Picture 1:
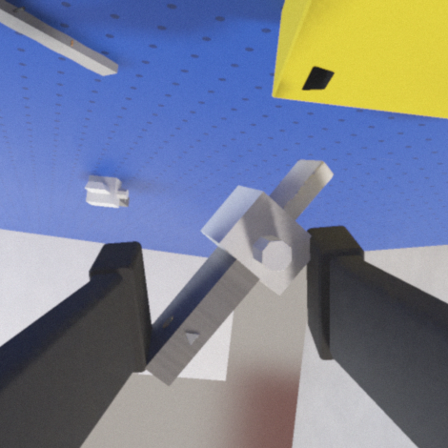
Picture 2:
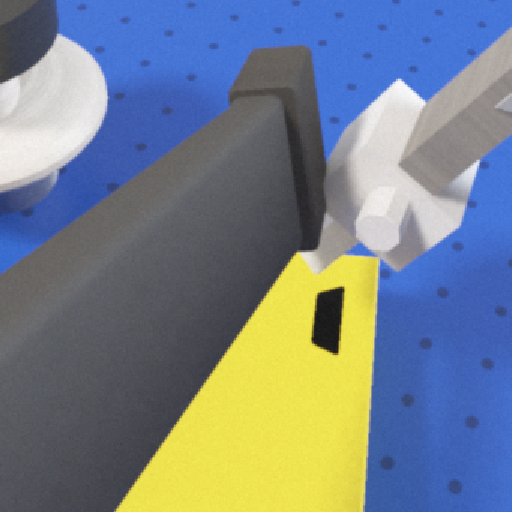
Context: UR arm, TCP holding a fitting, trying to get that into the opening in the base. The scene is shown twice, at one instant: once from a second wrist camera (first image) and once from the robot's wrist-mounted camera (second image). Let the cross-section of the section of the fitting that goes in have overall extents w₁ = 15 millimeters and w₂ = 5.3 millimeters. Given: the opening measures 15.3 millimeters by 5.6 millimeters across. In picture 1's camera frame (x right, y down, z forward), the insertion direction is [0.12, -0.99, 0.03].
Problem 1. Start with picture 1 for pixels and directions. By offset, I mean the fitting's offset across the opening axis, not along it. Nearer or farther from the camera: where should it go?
nearer

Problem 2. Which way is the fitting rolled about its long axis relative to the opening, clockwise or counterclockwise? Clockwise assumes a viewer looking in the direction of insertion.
Clockwise

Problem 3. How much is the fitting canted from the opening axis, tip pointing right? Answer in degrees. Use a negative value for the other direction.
33
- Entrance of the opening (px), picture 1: (318, 80)
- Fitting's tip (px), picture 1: (317, 167)
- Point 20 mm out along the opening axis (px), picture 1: (308, 162)
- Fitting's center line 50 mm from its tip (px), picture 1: (186, 323)
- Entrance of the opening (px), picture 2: (327, 318)
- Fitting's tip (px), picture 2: (318, 240)
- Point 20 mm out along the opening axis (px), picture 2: (333, 258)
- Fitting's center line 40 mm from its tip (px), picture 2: (469, 114)
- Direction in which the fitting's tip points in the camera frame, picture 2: [-0.64, 0.57, 0.52]
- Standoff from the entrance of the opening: 0.0199 m
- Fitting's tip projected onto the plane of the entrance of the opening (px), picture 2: (314, 301)
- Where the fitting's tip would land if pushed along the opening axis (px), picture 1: (327, 87)
